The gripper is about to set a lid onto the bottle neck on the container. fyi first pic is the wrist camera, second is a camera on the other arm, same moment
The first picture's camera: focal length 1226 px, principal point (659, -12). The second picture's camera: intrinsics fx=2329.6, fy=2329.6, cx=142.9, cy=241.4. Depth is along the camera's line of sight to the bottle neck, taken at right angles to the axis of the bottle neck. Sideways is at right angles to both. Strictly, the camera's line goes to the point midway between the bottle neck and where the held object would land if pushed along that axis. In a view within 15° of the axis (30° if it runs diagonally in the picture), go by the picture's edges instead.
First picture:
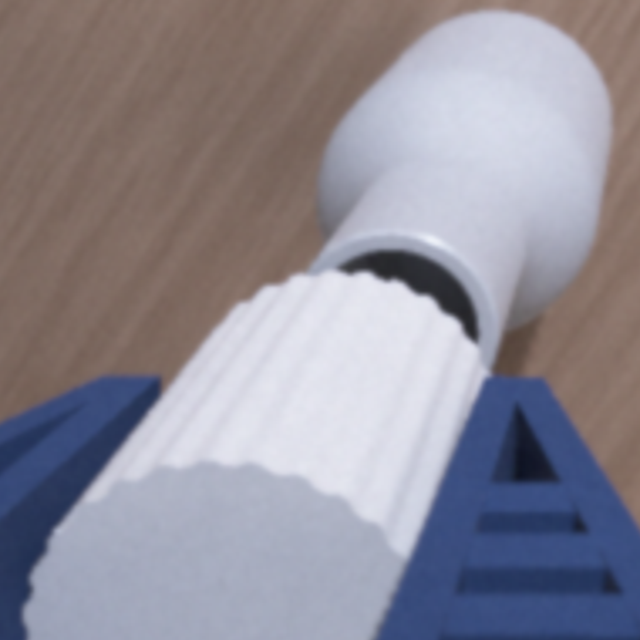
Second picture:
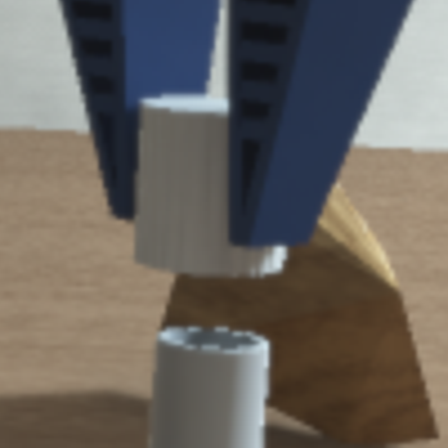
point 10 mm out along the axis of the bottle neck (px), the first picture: (361, 394)
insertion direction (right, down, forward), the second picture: [-0.07, 0.99, 0.15]
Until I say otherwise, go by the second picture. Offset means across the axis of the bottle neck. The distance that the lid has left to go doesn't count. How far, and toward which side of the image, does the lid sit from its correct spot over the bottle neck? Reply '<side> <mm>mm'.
left 1.5mm
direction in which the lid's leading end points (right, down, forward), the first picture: [0.01, -0.19, 0.98]
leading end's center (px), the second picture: (207, 262)
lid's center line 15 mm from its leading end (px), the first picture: (274, 557)
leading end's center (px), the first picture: (345, 414)
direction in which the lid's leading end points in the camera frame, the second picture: [-0.05, 0.99, 0.16]
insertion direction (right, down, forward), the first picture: [0.01, -0.17, 0.99]
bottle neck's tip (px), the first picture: (394, 329)
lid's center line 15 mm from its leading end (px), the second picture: (214, 156)
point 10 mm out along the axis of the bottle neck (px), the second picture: (217, 268)
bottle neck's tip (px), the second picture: (212, 338)
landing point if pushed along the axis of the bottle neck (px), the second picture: (202, 338)
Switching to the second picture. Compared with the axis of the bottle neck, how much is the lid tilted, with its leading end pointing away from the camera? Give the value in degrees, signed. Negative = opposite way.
+1
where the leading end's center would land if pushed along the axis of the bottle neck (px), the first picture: (381, 343)
